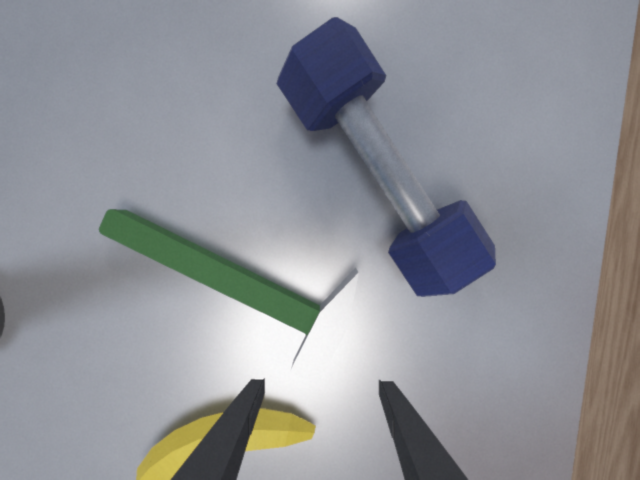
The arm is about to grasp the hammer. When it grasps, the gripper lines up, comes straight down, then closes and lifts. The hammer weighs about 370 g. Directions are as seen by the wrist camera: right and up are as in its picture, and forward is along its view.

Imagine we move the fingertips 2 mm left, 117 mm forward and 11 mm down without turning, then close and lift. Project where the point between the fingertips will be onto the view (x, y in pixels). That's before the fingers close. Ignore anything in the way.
(318, 335)

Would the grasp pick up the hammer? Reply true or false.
true

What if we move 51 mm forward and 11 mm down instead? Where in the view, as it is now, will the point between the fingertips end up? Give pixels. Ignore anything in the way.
(321, 367)

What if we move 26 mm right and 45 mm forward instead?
(365, 352)
